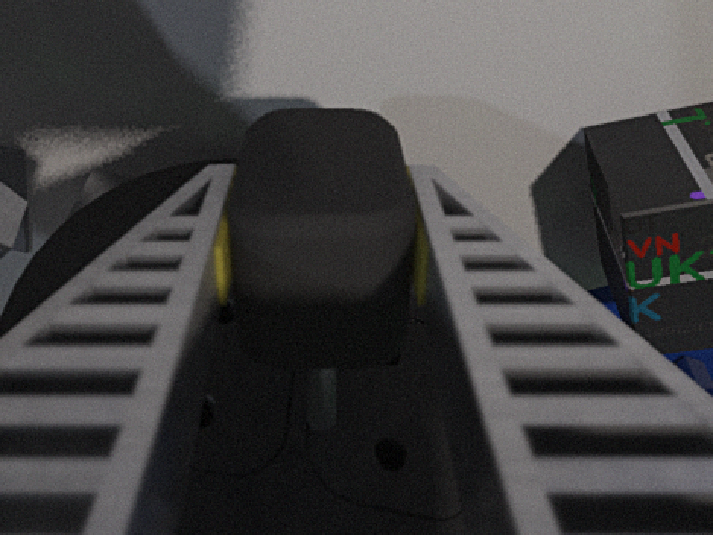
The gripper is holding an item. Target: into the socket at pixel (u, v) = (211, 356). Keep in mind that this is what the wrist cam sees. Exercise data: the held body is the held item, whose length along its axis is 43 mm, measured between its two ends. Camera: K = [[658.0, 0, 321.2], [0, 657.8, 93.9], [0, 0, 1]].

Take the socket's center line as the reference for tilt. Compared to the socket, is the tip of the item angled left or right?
Right.

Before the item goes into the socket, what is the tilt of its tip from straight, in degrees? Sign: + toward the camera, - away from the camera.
+8°

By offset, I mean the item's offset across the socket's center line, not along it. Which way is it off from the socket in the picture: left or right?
Right

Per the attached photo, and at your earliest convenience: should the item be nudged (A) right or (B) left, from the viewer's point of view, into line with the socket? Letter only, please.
B

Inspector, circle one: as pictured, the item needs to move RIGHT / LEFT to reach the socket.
Left

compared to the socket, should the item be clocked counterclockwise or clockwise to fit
clockwise
